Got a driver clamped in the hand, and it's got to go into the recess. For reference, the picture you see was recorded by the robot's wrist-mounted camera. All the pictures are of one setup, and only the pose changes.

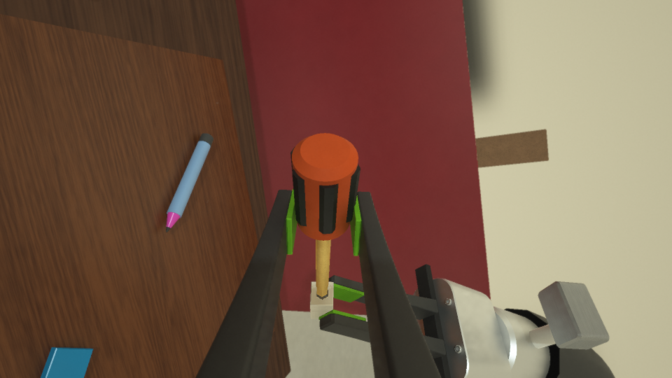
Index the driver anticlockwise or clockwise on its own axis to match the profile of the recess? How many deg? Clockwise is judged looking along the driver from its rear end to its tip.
0 degrees
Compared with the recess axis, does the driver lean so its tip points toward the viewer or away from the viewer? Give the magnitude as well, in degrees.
0 degrees
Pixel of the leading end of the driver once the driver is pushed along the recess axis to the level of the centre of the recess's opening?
[322, 293]
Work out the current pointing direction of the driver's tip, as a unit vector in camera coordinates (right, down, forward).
[-0.04, 0.63, 0.78]
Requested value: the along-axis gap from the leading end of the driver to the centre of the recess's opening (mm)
2.3

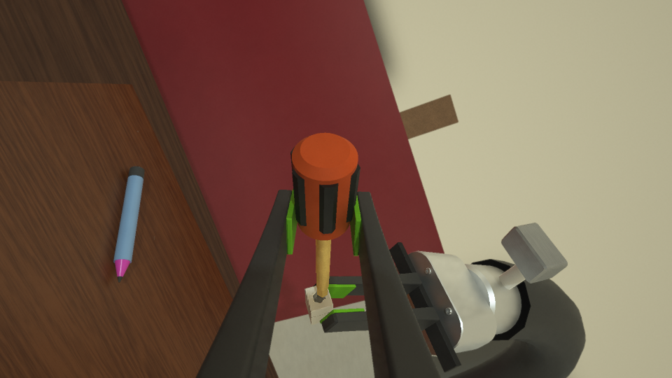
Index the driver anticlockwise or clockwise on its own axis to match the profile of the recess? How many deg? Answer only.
17 degrees anticlockwise
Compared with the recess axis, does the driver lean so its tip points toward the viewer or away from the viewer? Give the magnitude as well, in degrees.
0 degrees
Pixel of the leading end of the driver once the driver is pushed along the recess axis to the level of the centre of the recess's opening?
[322, 294]
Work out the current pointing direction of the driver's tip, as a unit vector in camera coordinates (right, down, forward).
[-0.04, 0.63, 0.77]
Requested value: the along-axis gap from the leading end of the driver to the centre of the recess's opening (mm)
2.9

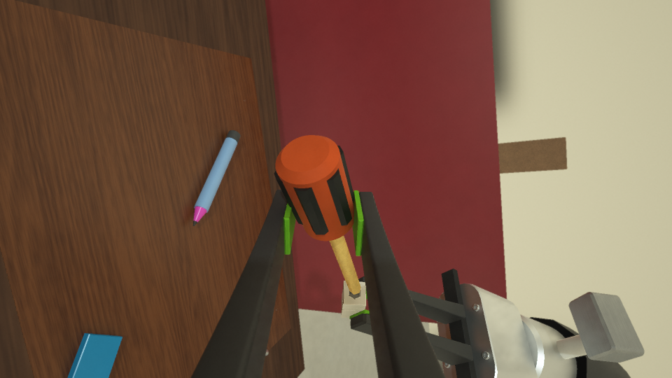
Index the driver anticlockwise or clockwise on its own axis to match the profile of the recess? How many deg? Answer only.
13 degrees anticlockwise
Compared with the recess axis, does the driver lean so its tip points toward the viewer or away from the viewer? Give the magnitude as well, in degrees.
4 degrees away
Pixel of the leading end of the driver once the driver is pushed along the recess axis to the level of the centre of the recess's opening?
[354, 292]
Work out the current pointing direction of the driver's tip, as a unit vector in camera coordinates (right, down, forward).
[0.19, 0.61, 0.77]
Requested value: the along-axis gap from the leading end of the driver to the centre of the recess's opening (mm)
5.0

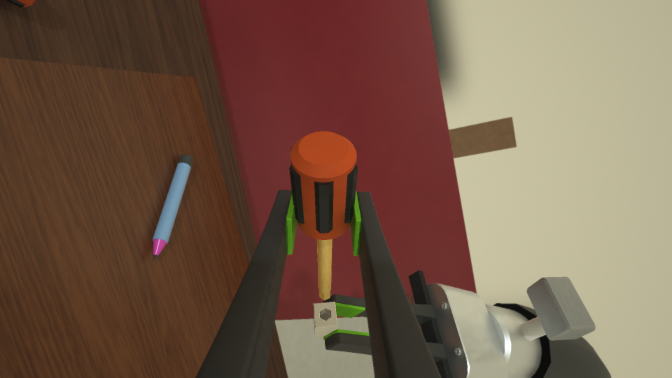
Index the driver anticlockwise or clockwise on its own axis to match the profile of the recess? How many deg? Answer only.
12 degrees anticlockwise
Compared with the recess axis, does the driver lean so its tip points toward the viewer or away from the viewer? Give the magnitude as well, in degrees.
2 degrees toward
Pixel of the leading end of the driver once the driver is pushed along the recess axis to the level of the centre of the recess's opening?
[324, 304]
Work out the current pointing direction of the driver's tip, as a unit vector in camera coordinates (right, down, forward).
[-0.02, 0.65, 0.76]
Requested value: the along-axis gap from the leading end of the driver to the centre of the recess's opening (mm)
14.2

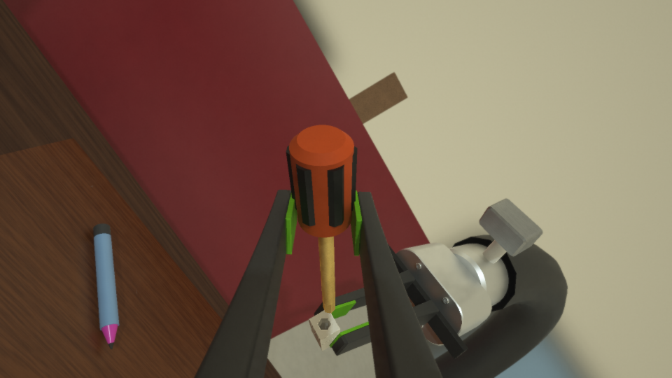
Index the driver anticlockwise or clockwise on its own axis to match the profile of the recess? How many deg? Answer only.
11 degrees anticlockwise
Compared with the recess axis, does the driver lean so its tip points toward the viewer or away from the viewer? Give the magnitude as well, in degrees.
9 degrees toward
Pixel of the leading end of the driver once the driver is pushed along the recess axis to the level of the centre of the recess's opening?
[330, 317]
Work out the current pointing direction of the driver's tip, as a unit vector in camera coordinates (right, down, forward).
[0.01, 0.73, 0.68]
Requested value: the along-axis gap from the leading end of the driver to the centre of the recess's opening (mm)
16.5

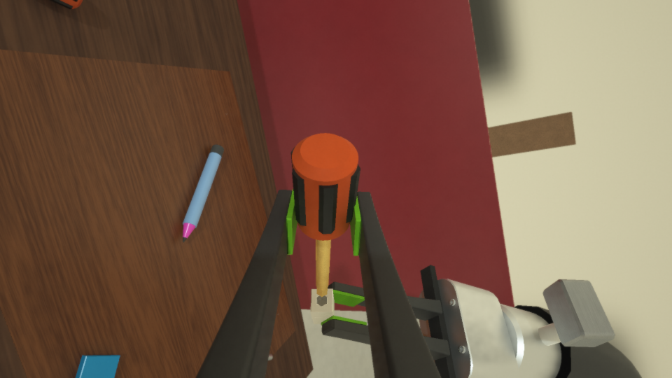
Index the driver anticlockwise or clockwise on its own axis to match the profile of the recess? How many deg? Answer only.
1 degree anticlockwise
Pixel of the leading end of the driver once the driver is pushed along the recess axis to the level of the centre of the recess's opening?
[323, 299]
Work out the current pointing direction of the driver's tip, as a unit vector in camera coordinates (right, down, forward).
[-0.04, 0.63, 0.78]
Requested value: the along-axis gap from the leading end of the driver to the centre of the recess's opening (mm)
13.4

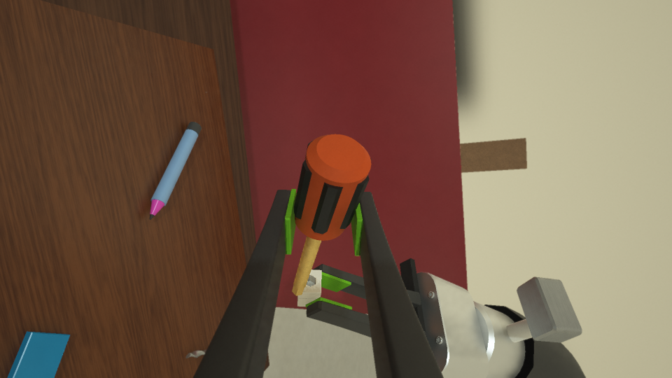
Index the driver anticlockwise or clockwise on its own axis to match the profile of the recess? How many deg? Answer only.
16 degrees anticlockwise
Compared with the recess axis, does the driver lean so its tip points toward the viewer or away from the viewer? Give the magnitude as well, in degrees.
0 degrees
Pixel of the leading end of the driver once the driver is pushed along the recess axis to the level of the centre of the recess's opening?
[297, 291]
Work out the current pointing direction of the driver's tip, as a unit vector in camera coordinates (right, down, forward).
[-0.21, 0.62, 0.76]
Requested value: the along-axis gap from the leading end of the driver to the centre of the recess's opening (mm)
0.8

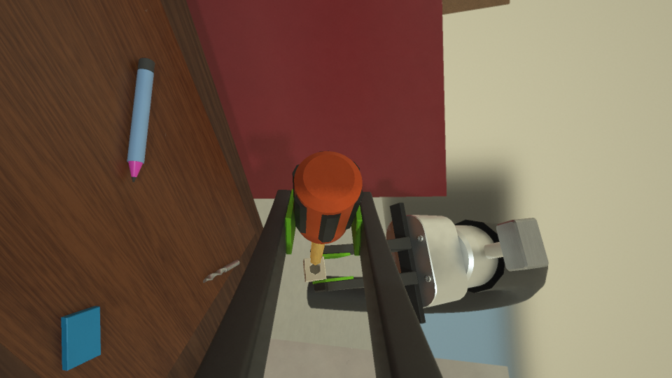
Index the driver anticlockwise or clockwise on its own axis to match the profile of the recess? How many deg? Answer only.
9 degrees anticlockwise
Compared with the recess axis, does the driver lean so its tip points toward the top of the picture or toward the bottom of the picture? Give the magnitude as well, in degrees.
8 degrees down
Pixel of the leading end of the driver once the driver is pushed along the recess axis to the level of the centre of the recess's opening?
[314, 261]
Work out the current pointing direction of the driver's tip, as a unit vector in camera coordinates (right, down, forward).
[-0.09, 0.41, 0.91]
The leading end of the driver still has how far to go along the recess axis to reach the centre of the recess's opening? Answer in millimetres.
Can't tell exactly from nearly end-on: probably 3 to 28 mm. A side view would settle it.
